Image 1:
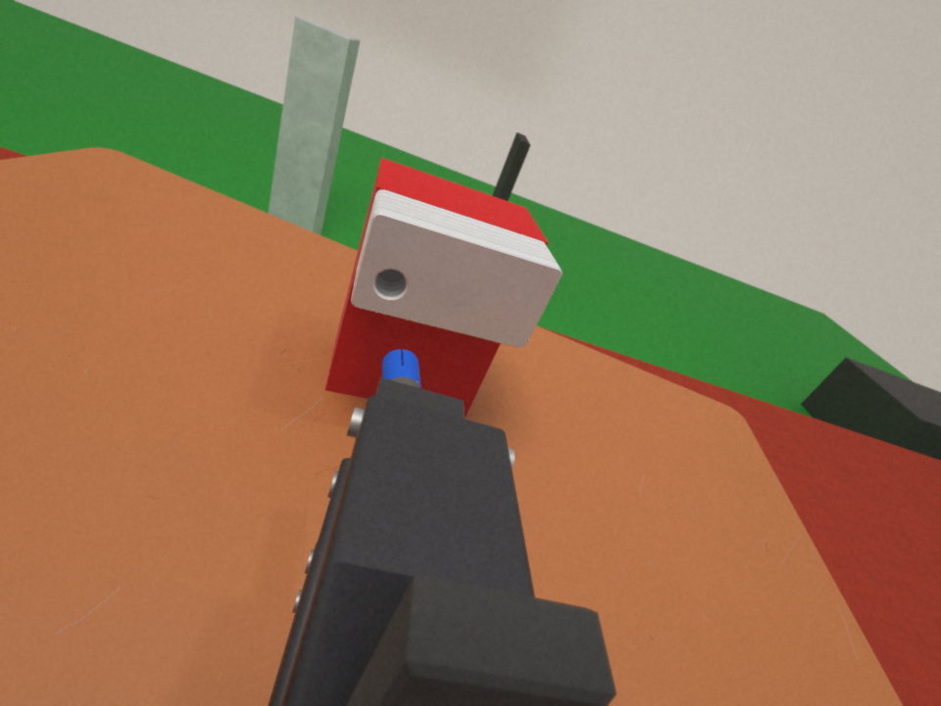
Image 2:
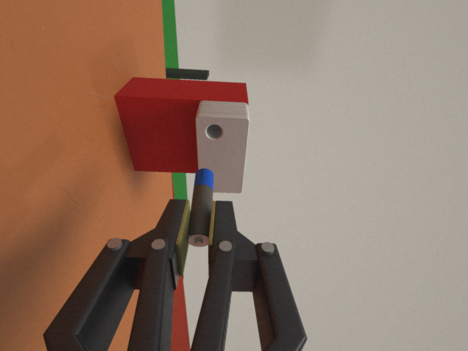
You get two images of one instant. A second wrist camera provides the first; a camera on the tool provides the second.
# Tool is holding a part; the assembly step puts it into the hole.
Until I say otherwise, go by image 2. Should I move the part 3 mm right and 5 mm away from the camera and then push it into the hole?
No. That move goes the wrong way. Swing the part's back end 2° left, pivoting on its tip. Move the part 3 mm right and 5 mm toward the camera. Then push it straight in.
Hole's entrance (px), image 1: [390, 284]
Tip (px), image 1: [400, 363]
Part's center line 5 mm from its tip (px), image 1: [400, 373]
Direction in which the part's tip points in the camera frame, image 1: [-0.15, -0.55, 0.82]
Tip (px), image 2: [204, 174]
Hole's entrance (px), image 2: [214, 132]
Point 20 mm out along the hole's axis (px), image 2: [212, 147]
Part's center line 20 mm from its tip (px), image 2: [202, 200]
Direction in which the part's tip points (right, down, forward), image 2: [-0.04, -0.66, 0.75]
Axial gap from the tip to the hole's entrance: 42 mm
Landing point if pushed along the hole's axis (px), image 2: [209, 137]
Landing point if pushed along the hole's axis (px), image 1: [400, 295]
